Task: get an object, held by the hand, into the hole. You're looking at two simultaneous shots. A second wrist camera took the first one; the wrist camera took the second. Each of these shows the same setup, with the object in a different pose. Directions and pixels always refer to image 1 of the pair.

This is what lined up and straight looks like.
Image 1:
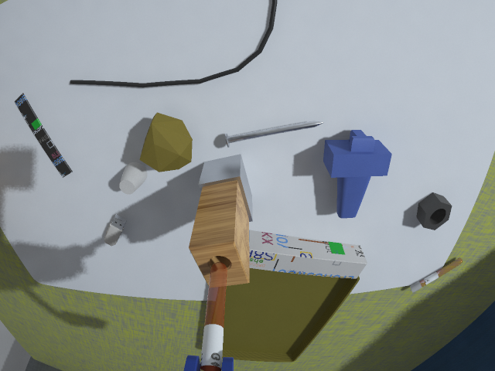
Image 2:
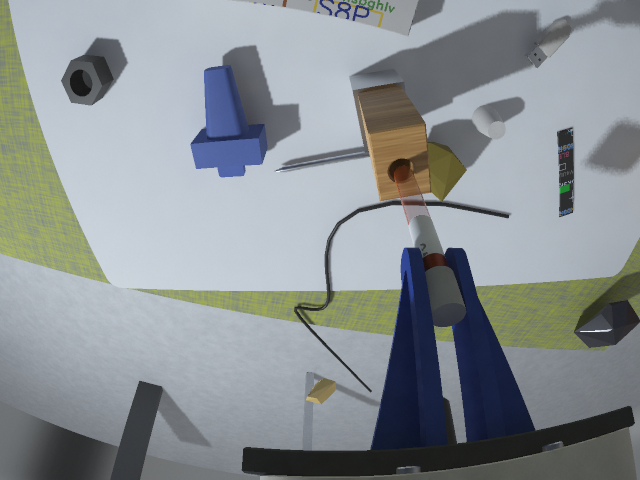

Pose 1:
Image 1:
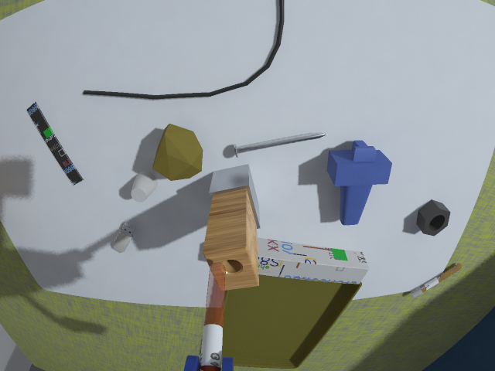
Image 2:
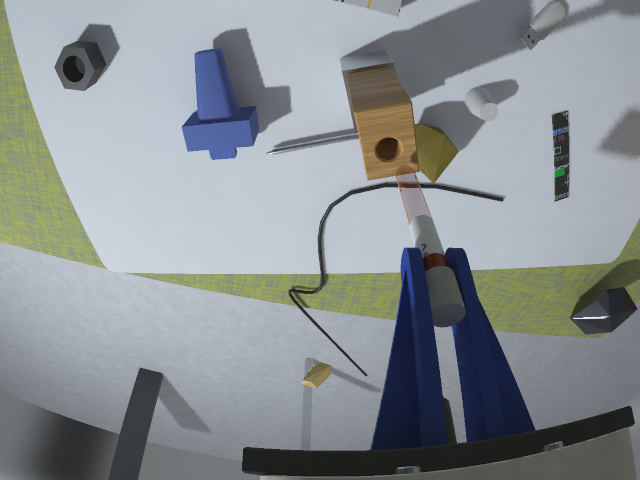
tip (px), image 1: (218, 264)
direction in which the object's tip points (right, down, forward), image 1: [-0.01, -0.54, 0.84]

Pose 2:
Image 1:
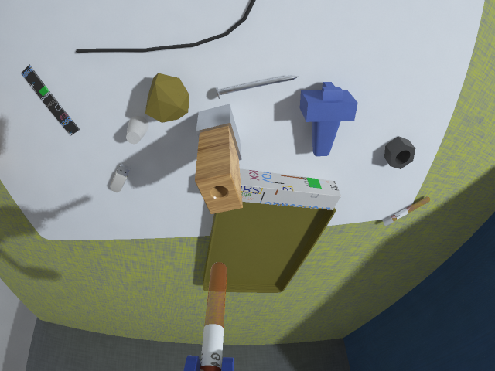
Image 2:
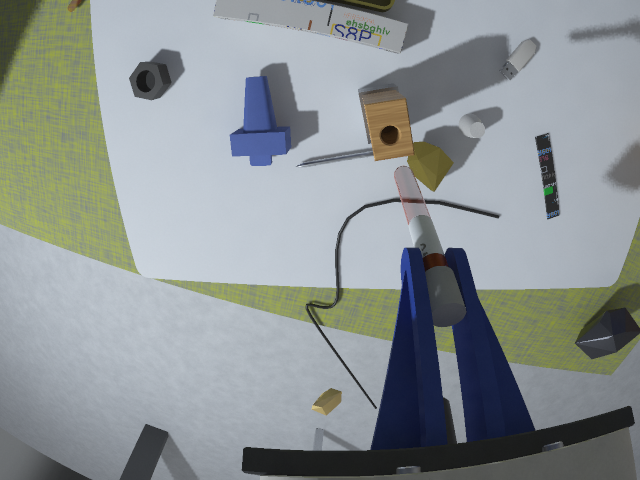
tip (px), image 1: (219, 264)
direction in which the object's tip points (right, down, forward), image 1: [0.00, -0.54, 0.84]

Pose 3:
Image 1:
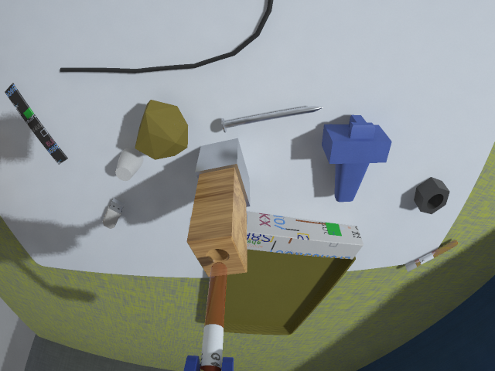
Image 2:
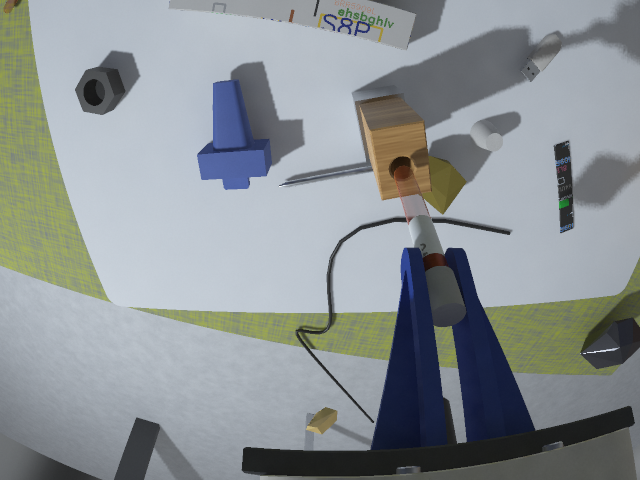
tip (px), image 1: (219, 264)
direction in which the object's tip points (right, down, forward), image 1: [0.00, -0.54, 0.84]

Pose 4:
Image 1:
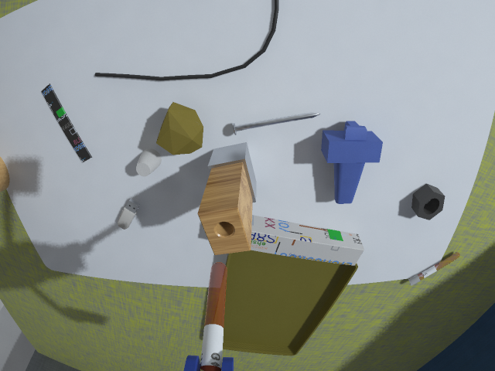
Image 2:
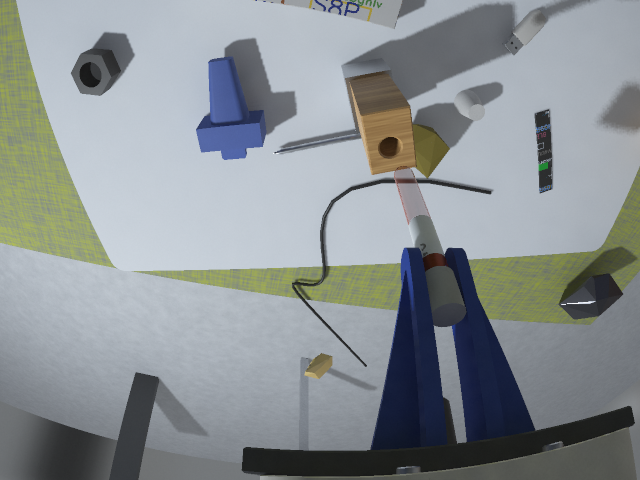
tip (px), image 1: (219, 264)
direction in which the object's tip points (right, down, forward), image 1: [0.00, -0.54, 0.84]
